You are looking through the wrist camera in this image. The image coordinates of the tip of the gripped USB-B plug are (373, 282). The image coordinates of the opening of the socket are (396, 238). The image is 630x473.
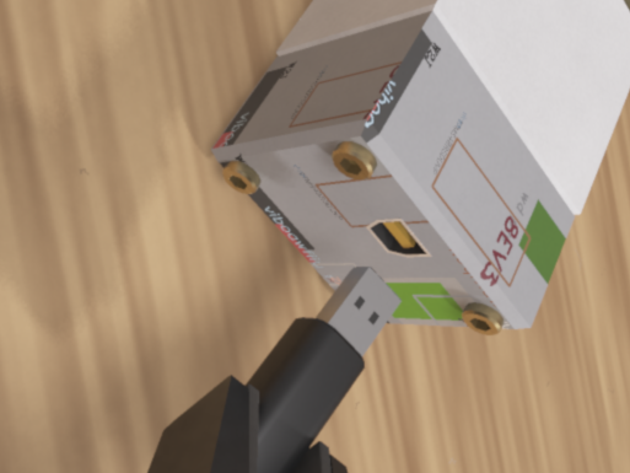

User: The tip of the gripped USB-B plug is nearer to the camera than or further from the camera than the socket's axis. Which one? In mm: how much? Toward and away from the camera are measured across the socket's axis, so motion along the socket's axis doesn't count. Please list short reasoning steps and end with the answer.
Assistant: Tip at (373, 282), socket at (396, 238)
Gap along the axis ≈ 9.3 mm
Pushed straight in, it lands at (396, 238)
Its miss has a component of 0.2 px nearer to the camera
Scale that way ≈ 3.03 px/mm
Offset = 0.2 / 3.03 = 0.1 mm
Final answer: nearer, 0.1 mm
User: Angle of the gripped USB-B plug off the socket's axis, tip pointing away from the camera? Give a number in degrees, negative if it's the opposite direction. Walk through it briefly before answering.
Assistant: If it were straight, the gripped USB-B plug would be seen about 63° from end-on
It's seen about 68° from end-on
Its back end leans 68 - 63 = 5° further from the camera, so its tip points nearer to the camera
Final answer: -5
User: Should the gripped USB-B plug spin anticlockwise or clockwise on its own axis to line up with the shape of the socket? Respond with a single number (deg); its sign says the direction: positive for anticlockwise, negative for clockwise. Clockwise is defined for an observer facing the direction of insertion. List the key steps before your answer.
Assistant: Across its tip, its midline runs from (357, 265) to (388, 299)
Matched to the socket, that would run from (360, 265) to (386, 299)
So it's rolled about 9° anticlockwise
Final answer: -9
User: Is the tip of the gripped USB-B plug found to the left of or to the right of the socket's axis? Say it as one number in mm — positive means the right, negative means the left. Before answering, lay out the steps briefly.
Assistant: Tip at (373, 282), socket at (396, 238)
Gap along the axis ≈ 9.3 mm
Pushed straight in, it lands at (396, 238)
Its miss has a component of 0.2 px to the right
Scale that way ≈ 6.1 px/mm
Offset = 0.2 / 6.1 = 0.0 mm
Final answer: 0.0
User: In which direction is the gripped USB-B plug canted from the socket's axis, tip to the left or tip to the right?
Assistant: right
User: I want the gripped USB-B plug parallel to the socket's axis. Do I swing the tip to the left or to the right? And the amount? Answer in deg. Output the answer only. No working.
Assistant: left, 8 degrees
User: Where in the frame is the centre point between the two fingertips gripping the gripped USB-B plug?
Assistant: (256, 440)
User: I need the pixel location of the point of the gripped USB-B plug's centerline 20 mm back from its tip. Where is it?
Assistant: (301, 381)
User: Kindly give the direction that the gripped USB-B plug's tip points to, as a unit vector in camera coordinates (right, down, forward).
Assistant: [0.59, -0.69, 0.42]
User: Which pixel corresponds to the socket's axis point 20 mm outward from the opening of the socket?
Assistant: (344, 337)
